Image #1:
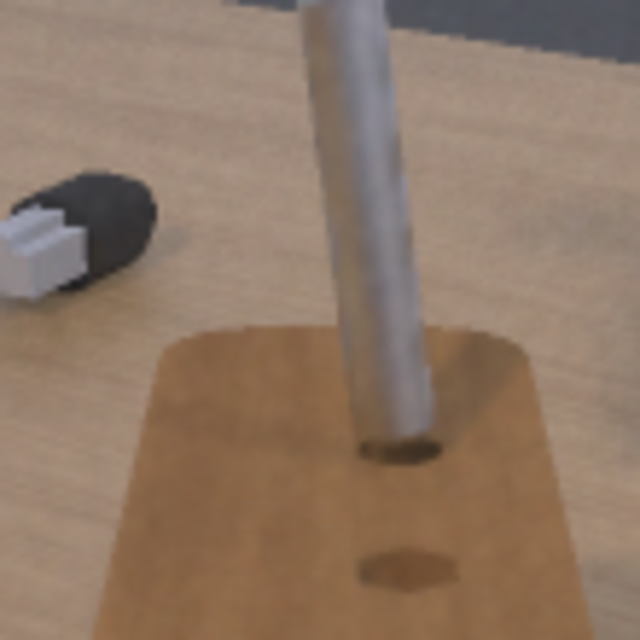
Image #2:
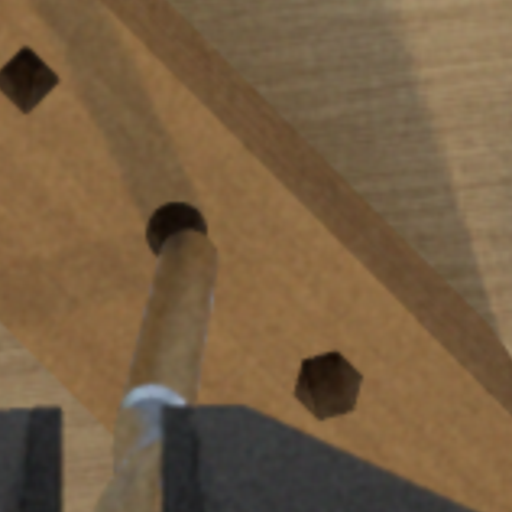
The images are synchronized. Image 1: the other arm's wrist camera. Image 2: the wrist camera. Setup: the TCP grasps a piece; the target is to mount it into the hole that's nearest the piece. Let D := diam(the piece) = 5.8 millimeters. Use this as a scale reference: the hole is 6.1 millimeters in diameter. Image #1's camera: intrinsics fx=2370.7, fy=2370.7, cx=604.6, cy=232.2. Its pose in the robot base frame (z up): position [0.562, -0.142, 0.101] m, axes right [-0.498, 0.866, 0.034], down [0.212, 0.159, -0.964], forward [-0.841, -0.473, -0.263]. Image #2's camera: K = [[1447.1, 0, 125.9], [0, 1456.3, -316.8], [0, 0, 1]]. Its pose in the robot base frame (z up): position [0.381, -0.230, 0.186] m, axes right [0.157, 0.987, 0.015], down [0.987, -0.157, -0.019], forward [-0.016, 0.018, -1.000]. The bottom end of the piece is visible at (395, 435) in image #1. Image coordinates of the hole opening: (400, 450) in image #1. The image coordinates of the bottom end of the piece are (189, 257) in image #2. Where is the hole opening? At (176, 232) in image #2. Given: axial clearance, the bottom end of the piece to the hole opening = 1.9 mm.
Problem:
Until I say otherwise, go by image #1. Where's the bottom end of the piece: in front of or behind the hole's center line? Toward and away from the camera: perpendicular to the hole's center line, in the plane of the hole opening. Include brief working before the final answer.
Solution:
Image #1: leading end at (395, 435), hole at (400, 450)
Image #2: leading end at (189, 257), hole at (176, 232)
Let g be the gap along the axis, d the offset away from image #1's camera, and s the offset to the right in image #1
s ≈ -0.3 mm
In image #1 it looks 1.1 mm out along the axis: 0.94 g + 0.35 d = 1.1
In image #2 it looks 2.3 mm out along the axis: 0.34 g - 0.77 d - 0.55 s = 2.3
Solving: g = 1.9 mm, d = -1.9 mm
So: in front
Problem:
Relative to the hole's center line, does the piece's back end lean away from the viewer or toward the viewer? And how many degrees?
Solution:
4 degrees away
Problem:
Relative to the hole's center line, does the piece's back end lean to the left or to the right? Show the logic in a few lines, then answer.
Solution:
Leading end at (395, 435)
20 mm back along its center line: (359, 153)
If it were straight, that would be at (398, 155)
The difference has a component of 39.4 px to the left
At about 14.86 px/mm, that's 39.4 / 14.86 = 2.7 mm
Its back end leans asin(2.7 / 20) = 8° that way, so its leading end points to the right
So: left
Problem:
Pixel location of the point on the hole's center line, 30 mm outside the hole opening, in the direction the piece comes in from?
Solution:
(405, 30)
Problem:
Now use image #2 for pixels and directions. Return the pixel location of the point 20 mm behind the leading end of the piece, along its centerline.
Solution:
(168, 356)
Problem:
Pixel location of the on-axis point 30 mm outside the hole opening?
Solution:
(196, 372)
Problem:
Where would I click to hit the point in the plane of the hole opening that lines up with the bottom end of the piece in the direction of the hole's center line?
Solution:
(188, 250)
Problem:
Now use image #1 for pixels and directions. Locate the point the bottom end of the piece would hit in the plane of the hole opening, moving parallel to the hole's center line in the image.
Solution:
(395, 460)
